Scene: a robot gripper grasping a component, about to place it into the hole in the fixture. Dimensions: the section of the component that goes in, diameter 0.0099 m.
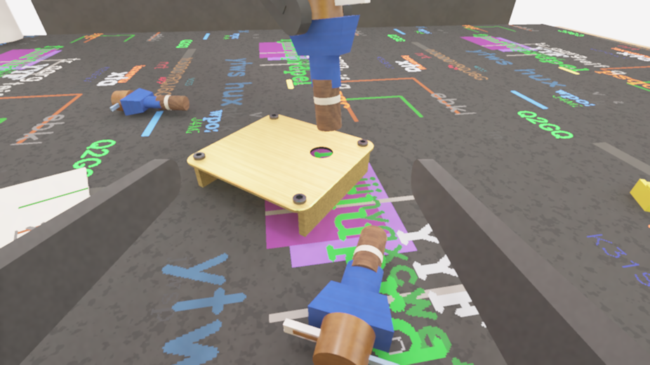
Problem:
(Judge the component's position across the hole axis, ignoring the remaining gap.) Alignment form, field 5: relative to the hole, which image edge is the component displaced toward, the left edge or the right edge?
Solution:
Right edge

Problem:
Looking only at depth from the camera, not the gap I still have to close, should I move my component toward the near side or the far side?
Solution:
Toward the far side.

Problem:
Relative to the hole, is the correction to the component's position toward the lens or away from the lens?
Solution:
Away from the lens

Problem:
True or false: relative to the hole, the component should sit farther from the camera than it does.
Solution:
True

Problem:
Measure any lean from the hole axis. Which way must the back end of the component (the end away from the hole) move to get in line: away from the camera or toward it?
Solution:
Toward it

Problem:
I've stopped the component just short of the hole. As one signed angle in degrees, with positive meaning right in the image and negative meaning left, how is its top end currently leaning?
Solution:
-5°
